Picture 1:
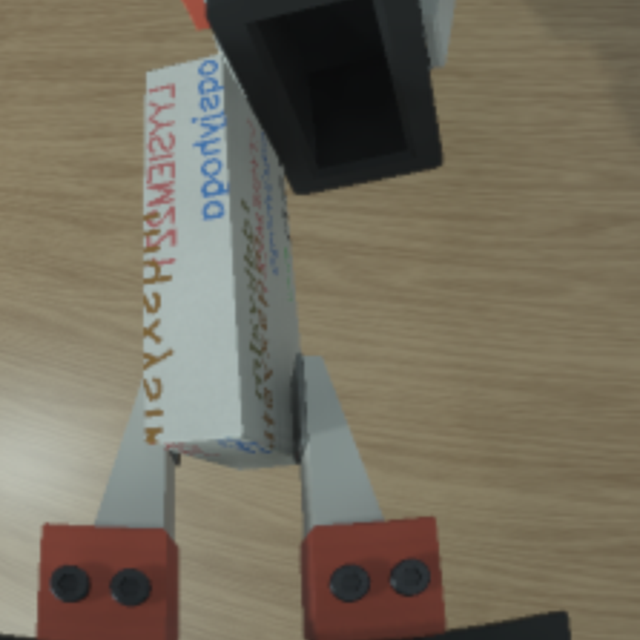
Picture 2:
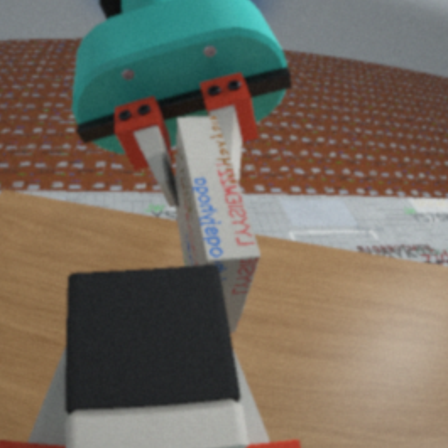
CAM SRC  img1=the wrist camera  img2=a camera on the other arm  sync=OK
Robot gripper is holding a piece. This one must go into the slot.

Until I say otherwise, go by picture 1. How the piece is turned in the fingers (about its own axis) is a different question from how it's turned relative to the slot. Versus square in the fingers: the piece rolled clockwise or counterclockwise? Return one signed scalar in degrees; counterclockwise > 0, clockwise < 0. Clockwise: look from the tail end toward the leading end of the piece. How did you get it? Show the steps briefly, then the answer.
Across its leading end, its midline runs from (188, 131) to (256, 116)
Square in the fingers, that would run from (186, 125) to (257, 122)
So it's rolled about 17° counterclockwise
Answer: +17

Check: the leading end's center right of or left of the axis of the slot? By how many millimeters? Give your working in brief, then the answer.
Leading end at (222, 124), slot at (342, 99)
Gap along the axis ≈ 3.1 mm
Pushed straight in, it lands at (221, 111)
Its miss has a component of 121.5 px left
Scale that way ≈ 5.26 px/mm
Offset = 121.5 / 5.26 = 23.1 mm
Answer: left, 23.1 mm

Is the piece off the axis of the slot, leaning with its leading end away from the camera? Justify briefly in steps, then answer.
If it were straight, the piece would be seen about 53° from end-on
It's seen about 57° from end-on
Its tail end leans 57 - 53 = 4° away from the camera, so its leading end points towards the camera
Answer: no
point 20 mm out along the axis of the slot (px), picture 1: (355, 188)
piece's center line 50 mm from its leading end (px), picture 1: (236, 388)
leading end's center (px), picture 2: (224, 302)
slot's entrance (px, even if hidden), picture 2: (144, 324)
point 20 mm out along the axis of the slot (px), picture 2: (140, 265)
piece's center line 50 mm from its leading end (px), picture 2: (198, 181)
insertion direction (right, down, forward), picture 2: [0.07, 0.77, -0.63]
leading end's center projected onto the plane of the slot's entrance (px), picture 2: (225, 312)
